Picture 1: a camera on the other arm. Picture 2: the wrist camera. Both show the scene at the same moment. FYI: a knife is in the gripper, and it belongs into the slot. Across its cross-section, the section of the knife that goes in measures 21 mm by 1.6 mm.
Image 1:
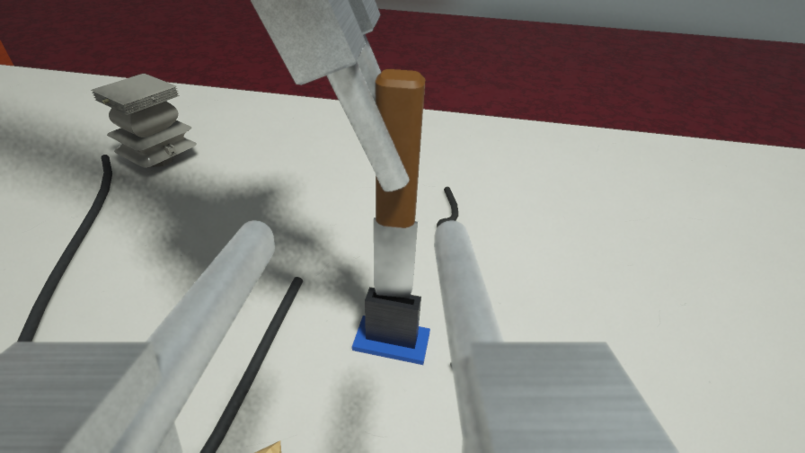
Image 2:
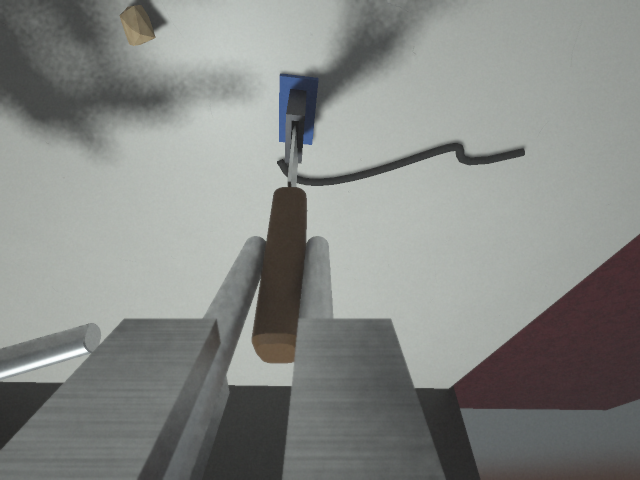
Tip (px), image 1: (393, 295)
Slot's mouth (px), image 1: (393, 298)
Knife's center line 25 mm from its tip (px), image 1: (394, 263)
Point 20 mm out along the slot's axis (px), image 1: (394, 272)
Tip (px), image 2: (296, 140)
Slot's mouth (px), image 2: (294, 140)
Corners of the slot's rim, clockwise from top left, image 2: (291, 120), (298, 121), (296, 158), (290, 158)
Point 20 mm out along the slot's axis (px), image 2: (292, 159)
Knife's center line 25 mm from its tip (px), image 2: (293, 165)
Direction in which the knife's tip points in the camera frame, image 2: [-0.01, -0.73, 0.68]
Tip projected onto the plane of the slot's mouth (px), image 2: (296, 140)
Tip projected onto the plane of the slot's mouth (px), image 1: (393, 296)

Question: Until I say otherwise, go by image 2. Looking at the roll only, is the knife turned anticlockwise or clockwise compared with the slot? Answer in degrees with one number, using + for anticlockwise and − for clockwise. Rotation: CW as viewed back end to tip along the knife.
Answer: 6

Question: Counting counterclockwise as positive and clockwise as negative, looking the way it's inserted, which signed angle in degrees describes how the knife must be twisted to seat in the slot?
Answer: -6°

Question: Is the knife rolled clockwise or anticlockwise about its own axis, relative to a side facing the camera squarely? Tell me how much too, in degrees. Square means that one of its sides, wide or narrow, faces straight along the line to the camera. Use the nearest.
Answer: 8° anticlockwise

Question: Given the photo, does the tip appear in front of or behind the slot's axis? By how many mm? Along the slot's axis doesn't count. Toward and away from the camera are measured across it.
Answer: 0.4 mm in front

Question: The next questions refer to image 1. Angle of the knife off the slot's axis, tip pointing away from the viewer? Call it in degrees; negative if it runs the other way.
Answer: 0

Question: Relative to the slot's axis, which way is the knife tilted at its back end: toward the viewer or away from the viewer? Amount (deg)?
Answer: 0°

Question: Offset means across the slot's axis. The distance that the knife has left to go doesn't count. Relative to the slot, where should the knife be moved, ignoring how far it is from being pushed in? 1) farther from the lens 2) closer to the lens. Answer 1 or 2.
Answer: 2
